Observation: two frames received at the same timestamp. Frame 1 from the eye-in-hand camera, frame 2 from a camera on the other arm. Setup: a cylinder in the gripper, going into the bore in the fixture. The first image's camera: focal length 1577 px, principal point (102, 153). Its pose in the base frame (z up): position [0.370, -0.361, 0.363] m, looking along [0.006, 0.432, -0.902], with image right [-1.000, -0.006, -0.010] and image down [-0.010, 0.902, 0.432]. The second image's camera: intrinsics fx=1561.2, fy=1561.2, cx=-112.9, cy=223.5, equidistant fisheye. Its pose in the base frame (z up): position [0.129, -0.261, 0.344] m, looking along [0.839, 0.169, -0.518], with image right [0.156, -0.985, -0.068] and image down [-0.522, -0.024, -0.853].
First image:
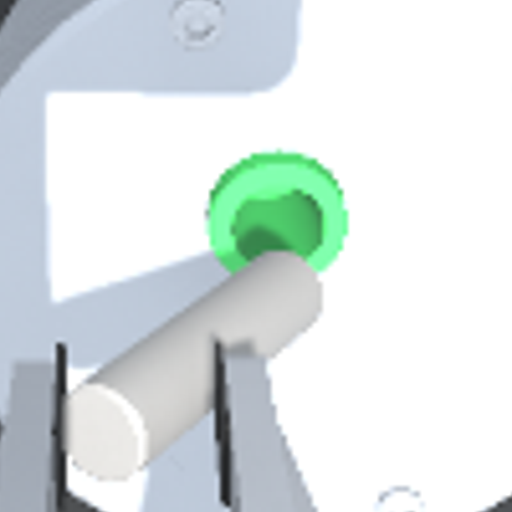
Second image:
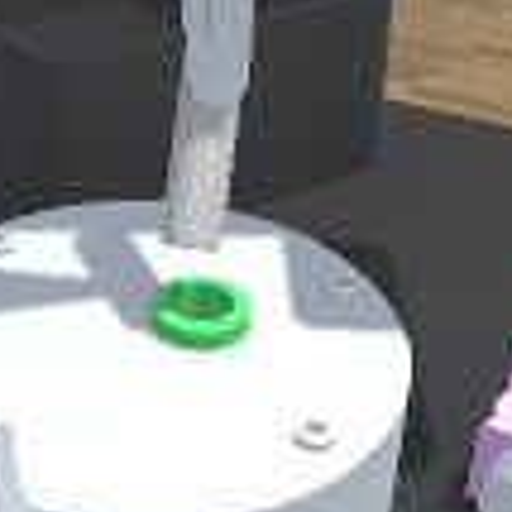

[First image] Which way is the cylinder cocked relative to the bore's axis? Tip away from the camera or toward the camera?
Away
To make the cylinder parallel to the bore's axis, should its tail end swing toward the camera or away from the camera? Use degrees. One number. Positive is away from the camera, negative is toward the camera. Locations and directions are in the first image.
+15
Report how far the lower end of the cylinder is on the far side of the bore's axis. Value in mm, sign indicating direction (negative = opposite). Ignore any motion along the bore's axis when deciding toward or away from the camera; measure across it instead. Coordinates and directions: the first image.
+2.4
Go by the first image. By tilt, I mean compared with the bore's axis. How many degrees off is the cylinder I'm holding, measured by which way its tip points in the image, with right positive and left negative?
29°
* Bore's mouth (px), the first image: (278, 228)
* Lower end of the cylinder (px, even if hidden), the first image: (286, 290)
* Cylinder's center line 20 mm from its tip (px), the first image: (205, 352)
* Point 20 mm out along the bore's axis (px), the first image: (295, 314)
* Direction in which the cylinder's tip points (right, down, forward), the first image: [0.52, -0.26, 0.81]
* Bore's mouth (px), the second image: (201, 301)
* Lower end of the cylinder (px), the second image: (189, 248)
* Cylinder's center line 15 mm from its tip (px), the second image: (201, 158)
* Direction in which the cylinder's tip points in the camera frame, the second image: [-0.13, 0.99, 0.03]
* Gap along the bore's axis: 10.7 mm
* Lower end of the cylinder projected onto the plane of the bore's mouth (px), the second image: (187, 301)
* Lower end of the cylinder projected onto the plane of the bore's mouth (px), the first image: (278, 245)
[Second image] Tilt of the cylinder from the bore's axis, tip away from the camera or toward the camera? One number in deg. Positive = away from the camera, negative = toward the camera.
-31
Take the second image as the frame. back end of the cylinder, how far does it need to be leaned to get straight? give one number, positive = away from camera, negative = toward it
-31°
